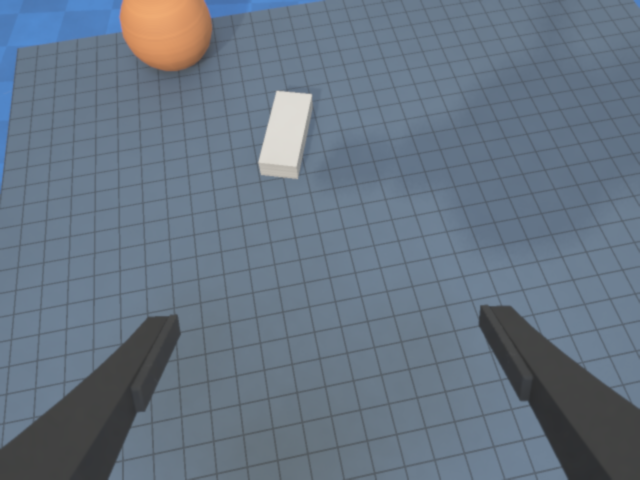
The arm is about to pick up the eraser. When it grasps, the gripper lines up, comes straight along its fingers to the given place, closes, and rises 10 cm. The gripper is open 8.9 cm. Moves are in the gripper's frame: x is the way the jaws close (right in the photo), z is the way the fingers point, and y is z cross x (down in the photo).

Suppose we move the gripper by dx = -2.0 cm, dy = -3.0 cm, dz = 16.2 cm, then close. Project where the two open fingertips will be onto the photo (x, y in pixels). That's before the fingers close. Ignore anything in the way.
[209, 131] and [364, 125]

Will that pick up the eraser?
Yes.
